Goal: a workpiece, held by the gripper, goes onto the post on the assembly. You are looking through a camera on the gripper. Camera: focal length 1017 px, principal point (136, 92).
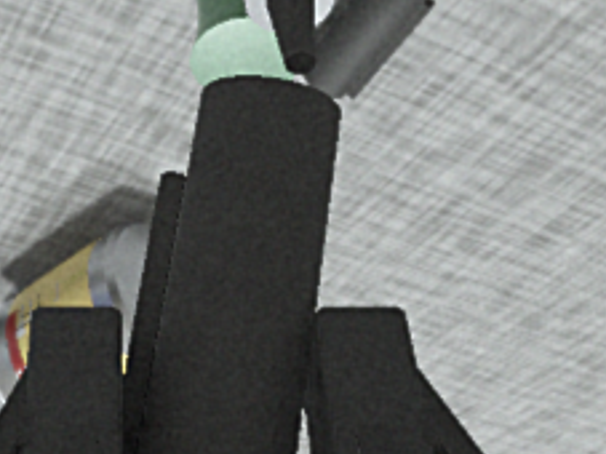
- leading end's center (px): (271, 101)
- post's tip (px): (300, 64)
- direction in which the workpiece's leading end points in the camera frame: [0.19, -0.93, 0.33]
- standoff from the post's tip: 4.8 mm
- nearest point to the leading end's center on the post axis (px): (305, 96)
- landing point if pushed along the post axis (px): (266, 68)
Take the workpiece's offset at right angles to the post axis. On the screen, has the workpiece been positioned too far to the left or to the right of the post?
It has been positioned too far to the left.
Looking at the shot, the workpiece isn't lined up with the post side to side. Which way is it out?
Left
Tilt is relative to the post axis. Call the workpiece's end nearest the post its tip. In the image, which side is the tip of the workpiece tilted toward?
Right
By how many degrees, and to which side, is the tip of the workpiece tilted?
16° to the right
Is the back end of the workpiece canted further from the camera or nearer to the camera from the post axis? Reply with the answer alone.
further
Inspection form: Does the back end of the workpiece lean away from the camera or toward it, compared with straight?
The back end leans 23° away from the camera.
